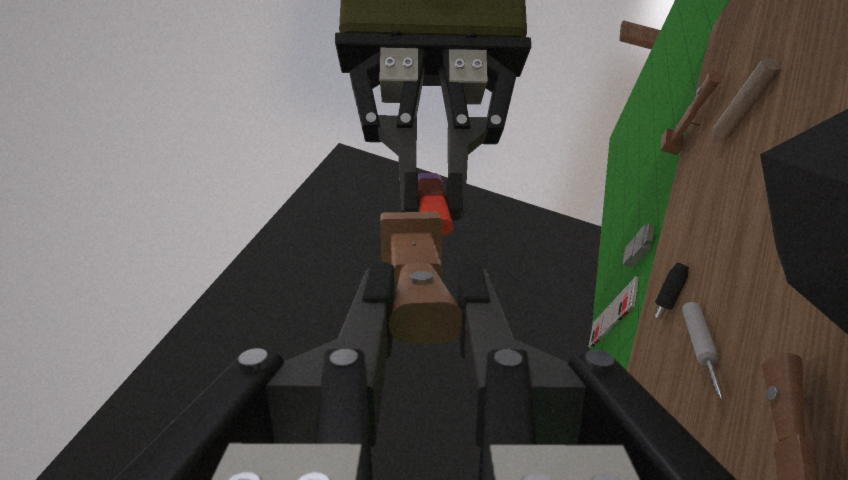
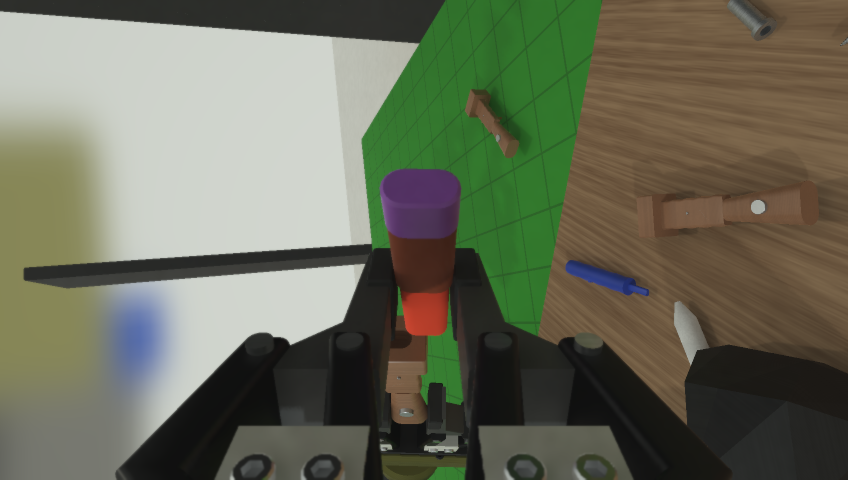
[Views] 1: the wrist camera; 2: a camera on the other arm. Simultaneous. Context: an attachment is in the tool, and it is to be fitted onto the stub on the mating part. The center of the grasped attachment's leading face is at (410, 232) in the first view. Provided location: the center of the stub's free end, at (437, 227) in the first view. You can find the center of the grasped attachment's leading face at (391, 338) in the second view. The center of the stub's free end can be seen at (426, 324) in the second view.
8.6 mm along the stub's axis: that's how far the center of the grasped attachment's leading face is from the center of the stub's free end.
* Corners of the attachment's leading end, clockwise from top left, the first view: (380, 212), (438, 211), (438, 252), (381, 253)
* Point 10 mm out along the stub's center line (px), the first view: (439, 237)
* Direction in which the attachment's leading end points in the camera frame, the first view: [-0.08, -0.27, 0.96]
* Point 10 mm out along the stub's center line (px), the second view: (426, 335)
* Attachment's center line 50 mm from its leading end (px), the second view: (404, 392)
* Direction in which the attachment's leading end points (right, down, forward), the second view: [-0.05, -0.58, -0.81]
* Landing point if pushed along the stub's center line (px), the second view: (389, 328)
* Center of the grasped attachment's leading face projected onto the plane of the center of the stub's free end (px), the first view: (409, 224)
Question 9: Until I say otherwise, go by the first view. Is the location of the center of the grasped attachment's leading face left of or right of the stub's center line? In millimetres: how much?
Left, 10.4 mm
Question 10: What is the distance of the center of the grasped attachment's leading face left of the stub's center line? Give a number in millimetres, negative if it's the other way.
+10.4
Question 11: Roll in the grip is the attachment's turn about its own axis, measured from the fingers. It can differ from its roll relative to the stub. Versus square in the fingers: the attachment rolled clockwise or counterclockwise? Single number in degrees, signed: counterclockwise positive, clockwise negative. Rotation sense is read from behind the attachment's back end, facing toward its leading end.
0
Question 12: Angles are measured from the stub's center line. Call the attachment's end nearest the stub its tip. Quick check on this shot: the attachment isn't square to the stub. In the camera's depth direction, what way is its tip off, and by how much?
Away from the camera, 6°
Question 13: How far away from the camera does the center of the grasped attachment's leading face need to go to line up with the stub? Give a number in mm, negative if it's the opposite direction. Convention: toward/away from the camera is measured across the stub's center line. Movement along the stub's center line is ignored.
+2.6
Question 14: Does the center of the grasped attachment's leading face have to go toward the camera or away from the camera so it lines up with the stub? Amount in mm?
Away, 2.6 mm
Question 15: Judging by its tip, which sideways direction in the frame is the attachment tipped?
Left
